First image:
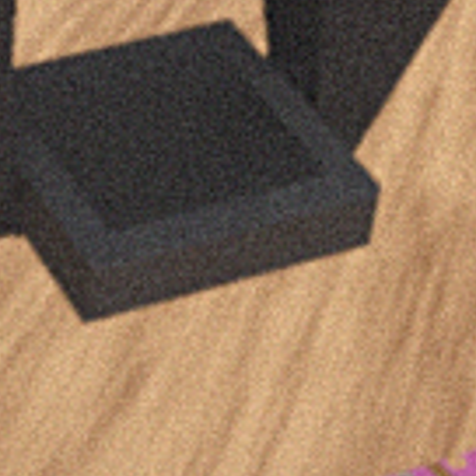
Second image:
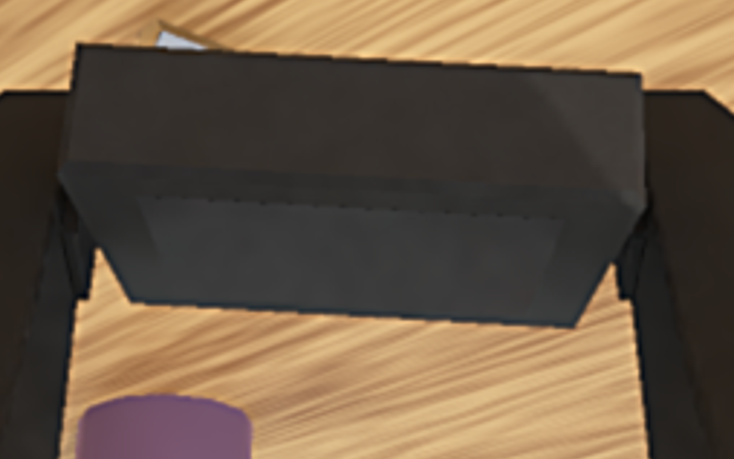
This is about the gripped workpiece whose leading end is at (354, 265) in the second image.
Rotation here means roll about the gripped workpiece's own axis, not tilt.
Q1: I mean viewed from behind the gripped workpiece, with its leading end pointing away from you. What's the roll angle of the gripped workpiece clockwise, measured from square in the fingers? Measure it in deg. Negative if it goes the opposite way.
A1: 3

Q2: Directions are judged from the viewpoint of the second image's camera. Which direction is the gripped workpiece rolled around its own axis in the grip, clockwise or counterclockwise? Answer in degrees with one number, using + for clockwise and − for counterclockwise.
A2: 3

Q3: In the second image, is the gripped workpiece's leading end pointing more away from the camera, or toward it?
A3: away

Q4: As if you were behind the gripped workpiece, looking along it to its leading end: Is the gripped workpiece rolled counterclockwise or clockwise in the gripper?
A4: clockwise
